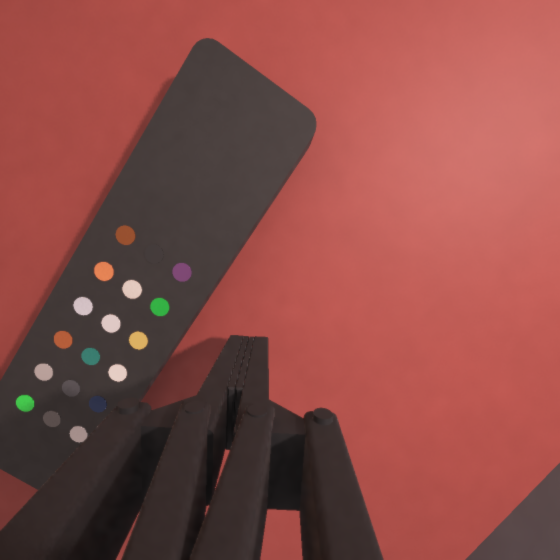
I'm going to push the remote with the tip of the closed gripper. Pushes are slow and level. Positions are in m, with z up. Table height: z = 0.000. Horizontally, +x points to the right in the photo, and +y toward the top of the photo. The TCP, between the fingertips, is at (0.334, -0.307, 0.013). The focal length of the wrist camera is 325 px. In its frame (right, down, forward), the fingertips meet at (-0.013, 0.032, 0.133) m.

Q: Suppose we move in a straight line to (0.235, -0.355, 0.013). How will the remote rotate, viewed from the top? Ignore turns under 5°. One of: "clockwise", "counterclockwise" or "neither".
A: clockwise

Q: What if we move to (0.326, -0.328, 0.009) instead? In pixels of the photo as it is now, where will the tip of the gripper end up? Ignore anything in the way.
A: (230, 401)

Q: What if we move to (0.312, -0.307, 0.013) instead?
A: (193, 358)

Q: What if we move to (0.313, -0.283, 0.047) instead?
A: (164, 328)

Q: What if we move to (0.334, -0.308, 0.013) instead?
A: (248, 361)

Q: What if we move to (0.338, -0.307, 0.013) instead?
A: (257, 358)

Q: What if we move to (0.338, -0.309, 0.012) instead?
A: (257, 360)
